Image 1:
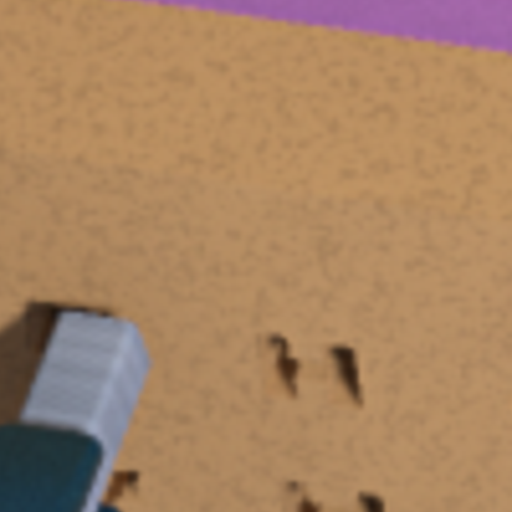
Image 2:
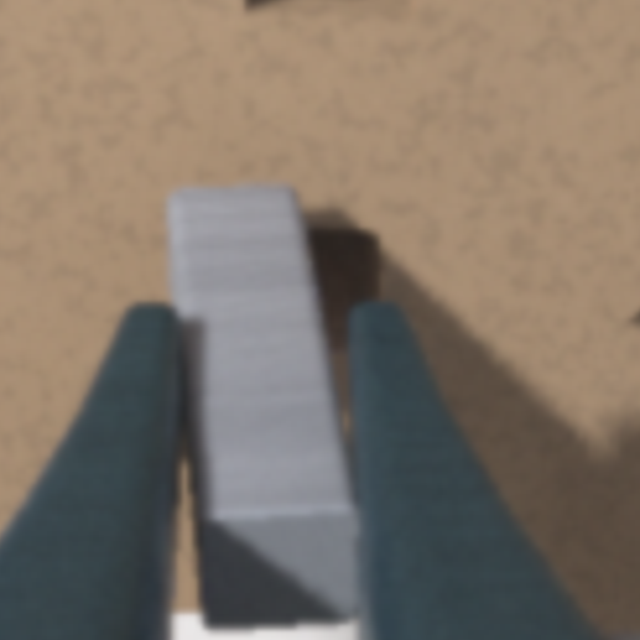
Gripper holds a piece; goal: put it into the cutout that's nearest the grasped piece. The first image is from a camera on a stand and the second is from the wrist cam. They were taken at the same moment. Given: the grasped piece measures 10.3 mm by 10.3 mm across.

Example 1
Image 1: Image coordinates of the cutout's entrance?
(71, 335)
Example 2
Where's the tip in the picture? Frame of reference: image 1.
(106, 336)
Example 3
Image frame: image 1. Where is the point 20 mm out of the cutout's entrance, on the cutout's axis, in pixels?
(22, 461)
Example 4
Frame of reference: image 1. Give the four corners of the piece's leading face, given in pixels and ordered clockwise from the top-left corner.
(58, 307), (136, 320), (154, 365), (77, 352)
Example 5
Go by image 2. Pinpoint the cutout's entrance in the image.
(308, 290)
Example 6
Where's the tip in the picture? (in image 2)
(232, 239)
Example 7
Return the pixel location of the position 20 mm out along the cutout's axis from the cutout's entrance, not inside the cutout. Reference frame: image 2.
(314, 433)
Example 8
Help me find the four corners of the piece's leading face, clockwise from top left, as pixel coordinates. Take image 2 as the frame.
(166, 187), (298, 181), (296, 289), (169, 295)
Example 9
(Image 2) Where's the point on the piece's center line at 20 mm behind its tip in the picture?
(255, 394)
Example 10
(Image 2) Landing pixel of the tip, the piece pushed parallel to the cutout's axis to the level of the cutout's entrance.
(233, 213)
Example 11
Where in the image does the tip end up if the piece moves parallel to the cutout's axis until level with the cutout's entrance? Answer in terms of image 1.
(116, 311)
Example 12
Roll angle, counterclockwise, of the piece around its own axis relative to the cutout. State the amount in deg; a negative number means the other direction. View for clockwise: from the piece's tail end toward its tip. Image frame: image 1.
3.0
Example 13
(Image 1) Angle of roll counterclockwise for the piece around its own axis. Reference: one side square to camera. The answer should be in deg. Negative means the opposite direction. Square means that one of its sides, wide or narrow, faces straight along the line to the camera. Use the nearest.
23.7
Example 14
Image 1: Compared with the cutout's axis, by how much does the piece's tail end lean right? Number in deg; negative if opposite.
-0.3
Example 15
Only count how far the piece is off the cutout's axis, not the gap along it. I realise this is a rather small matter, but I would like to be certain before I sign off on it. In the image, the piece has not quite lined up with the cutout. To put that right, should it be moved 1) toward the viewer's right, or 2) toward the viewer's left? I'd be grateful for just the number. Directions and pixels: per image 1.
2
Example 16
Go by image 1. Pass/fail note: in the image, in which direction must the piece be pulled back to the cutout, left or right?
Left
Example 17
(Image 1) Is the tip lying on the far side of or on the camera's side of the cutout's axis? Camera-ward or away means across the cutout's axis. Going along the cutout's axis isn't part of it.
Camera's side
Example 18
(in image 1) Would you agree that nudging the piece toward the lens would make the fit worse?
Yes
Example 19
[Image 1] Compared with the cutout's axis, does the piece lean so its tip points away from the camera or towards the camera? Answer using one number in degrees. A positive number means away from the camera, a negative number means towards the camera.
-5.8
